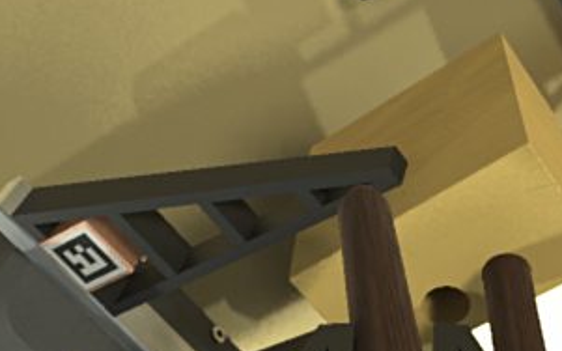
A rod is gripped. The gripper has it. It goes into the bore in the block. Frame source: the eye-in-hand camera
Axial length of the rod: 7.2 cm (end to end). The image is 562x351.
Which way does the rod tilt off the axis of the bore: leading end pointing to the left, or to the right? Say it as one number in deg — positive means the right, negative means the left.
-6.0

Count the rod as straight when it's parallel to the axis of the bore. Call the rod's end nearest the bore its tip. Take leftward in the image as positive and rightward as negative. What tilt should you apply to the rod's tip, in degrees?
-6.0°

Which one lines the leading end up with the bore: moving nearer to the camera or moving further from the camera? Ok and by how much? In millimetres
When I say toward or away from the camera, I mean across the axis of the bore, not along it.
Further, 28.0 mm

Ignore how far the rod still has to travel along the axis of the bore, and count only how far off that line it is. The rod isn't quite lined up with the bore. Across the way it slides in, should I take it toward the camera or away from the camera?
away

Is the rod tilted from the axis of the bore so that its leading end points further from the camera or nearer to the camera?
Further

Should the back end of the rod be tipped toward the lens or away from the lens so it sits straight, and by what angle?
Away from the lens, 5.8°
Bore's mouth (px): [445, 305]
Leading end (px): [362, 200]
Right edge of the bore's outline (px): [470, 305]
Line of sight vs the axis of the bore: 37.1 degrees
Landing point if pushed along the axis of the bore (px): [362, 190]
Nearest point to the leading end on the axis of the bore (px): [446, 316]
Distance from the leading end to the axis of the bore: 32.4 mm
